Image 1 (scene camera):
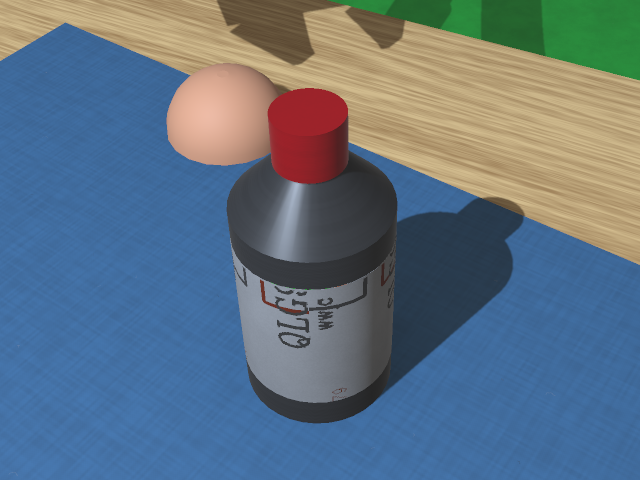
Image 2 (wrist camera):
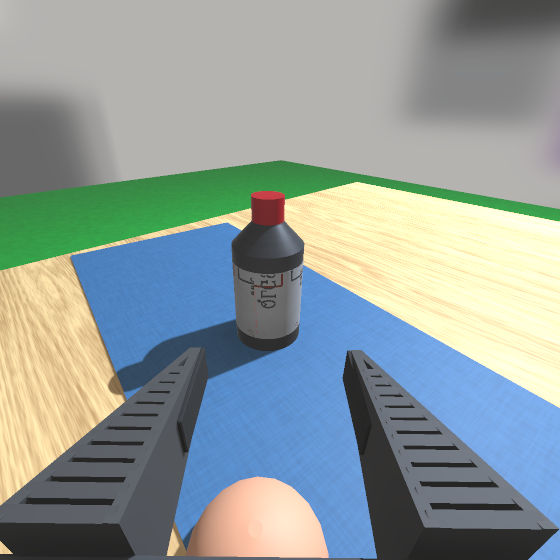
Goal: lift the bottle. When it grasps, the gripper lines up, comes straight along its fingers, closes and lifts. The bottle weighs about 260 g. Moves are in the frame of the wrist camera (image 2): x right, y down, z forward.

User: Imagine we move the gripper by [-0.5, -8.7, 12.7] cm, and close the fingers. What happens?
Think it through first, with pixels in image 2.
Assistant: Open fingertips: [239, 206] and [303, 208]
Their height above the table: 13.5 cm
Way in: clear.
Between the pads: nothing. They close 0.3 cm short of it.
Answer: The fingers miss it, and close on air.
